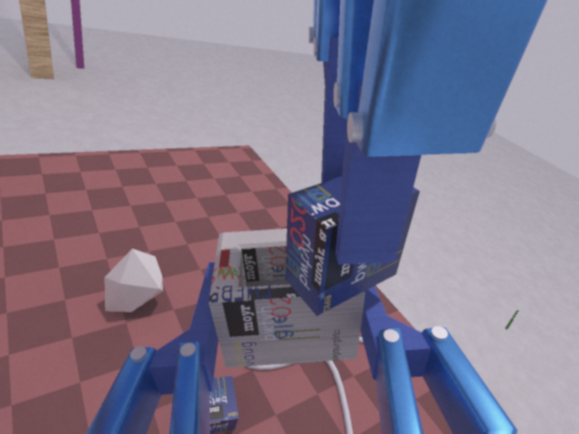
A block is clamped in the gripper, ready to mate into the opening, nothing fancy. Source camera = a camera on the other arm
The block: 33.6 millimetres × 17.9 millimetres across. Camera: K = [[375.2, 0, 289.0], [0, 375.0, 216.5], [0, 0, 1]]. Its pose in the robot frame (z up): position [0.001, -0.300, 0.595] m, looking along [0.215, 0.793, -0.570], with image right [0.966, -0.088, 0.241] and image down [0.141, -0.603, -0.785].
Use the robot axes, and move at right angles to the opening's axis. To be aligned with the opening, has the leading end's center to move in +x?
no
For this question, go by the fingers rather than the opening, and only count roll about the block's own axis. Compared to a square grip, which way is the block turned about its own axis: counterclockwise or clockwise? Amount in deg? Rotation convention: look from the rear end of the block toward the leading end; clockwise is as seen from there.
counterclockwise, 30°
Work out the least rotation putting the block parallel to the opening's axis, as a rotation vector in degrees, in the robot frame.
[0, -4, 0]
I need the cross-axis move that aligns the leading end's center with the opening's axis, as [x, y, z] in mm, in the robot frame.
[-16.3, 11.4, -4.7]
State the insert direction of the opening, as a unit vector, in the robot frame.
[0.28, 0.00, -0.96]
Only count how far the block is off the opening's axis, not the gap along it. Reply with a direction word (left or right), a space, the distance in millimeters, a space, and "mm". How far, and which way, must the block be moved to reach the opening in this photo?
left 18.4 mm
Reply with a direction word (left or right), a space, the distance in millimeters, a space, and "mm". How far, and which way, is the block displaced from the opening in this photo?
right 18.4 mm
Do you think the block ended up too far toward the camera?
Yes
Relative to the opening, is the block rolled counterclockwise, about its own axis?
yes
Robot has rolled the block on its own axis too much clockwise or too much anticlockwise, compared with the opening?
anticlockwise
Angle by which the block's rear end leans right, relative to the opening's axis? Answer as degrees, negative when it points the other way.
4
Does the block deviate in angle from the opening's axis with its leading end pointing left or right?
left
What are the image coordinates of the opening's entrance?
(288, 261)
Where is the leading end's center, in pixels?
(341, 277)
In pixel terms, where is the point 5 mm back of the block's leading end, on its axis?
(342, 266)
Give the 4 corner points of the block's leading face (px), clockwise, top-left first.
(285, 279), (361, 245), (396, 275), (316, 317)
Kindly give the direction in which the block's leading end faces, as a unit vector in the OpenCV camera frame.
[-0.03, 0.80, 0.60]
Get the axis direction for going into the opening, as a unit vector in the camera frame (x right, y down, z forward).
[0.04, 0.79, 0.61]
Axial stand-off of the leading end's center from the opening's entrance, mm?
1.4 mm
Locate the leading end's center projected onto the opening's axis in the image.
(288, 258)
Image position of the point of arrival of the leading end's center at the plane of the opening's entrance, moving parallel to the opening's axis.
(341, 280)
